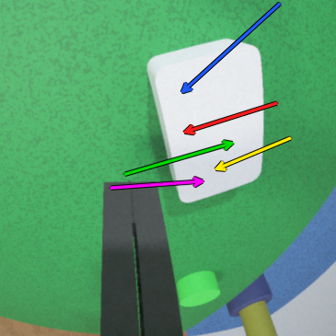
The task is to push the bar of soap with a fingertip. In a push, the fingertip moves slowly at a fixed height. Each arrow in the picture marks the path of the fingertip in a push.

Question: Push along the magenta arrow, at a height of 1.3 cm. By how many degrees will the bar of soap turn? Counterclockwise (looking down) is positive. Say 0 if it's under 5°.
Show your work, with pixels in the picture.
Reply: The push goes from (111, 187) to (201, 181).
In the picture, it goes mostly right.
The center of mass is at (211, 124).
The push's line passes below the center of mass.
Pushing right, below the center of mass, turns it counterclockwise.
Answer: 28
